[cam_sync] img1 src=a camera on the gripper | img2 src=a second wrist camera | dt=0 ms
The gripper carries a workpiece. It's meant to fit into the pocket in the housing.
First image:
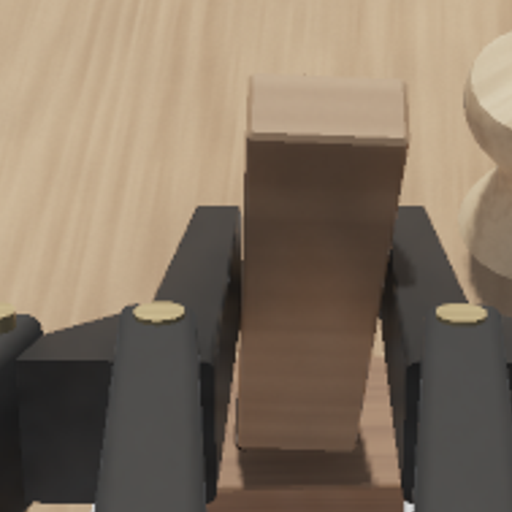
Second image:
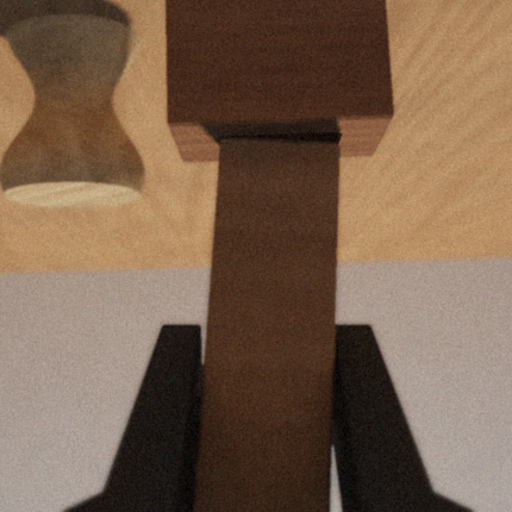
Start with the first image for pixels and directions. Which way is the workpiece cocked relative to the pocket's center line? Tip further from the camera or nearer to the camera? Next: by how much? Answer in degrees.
6 degrees further
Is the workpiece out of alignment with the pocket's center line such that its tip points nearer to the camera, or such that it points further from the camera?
Further
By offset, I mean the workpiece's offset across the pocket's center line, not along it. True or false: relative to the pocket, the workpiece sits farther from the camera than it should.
False
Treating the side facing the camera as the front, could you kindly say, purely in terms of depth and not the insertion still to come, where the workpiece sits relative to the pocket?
In front of it
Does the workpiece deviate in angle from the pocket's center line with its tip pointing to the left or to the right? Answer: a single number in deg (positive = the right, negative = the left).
-5
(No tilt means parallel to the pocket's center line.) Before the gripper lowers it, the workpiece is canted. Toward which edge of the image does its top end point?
Right
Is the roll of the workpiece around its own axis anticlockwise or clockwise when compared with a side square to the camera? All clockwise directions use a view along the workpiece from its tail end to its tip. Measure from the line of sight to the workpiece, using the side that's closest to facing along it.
Anticlockwise
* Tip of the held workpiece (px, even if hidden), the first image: [296, 422]
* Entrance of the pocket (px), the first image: [296, 419]
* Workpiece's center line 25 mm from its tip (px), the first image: [306, 321]
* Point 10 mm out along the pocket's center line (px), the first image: [293, 375]
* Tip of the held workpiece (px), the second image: [279, 149]
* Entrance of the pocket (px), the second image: [279, 142]
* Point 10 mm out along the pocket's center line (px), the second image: [282, 215]
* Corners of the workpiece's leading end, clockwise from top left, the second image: [224, 136], [336, 142], [332, 160], [226, 155]
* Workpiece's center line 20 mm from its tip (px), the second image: [272, 296]
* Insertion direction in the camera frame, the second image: [-0.04, -0.97, 0.23]
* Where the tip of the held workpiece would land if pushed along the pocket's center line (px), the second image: [279, 140]
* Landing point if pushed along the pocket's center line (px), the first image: [296, 427]
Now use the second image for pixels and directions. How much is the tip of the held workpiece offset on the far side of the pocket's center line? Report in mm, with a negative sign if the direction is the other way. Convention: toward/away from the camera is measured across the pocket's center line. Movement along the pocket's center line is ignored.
-1.2
